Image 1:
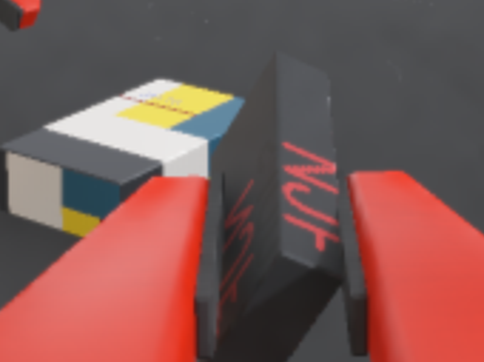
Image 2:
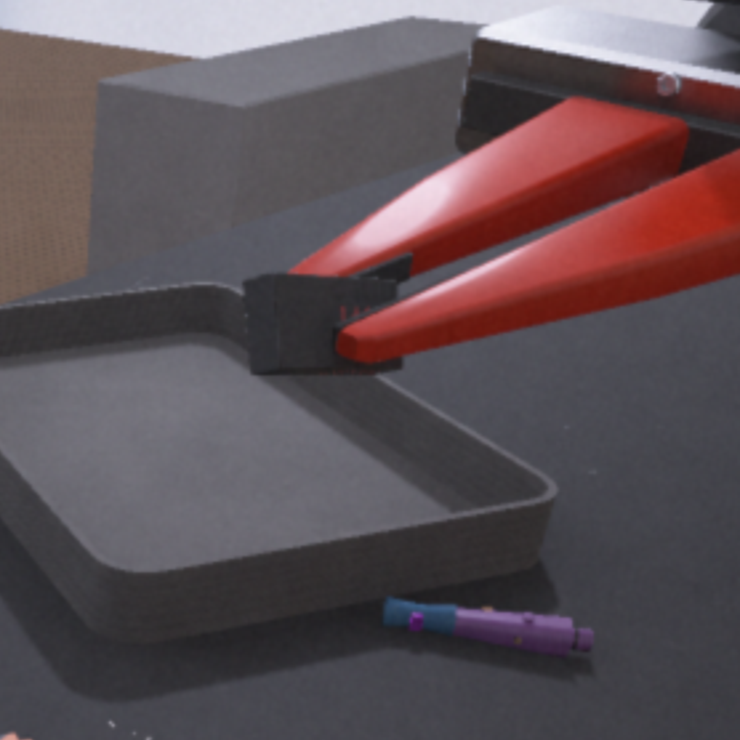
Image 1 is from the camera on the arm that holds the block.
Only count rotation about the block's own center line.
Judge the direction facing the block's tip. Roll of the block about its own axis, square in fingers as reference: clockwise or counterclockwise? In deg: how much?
29° counterclockwise
